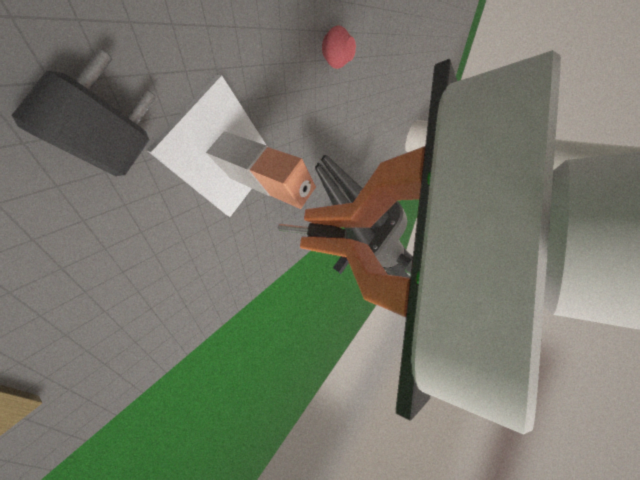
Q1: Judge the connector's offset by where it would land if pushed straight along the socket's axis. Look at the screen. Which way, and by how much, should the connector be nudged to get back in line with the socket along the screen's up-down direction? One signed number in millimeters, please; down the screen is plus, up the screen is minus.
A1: -26.2 mm
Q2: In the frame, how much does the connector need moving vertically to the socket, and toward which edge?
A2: 26.2 mm, toward the top edge
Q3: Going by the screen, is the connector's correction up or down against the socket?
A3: The correction is up on the screen.
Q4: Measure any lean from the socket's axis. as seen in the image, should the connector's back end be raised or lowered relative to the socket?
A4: it should be lowered.
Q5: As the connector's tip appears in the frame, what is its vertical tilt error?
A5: Tip tilted down
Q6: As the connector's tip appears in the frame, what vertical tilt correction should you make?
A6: Tip tilted up
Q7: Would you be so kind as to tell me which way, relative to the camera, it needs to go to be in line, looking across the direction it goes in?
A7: Away from the camera
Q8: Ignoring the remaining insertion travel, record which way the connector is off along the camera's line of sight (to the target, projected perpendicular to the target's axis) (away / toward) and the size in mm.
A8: Toward, 9.6 mm
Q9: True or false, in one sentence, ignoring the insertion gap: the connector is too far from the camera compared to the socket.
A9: False, it is not too far from the camera.
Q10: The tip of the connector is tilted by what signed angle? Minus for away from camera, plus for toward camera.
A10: +15°
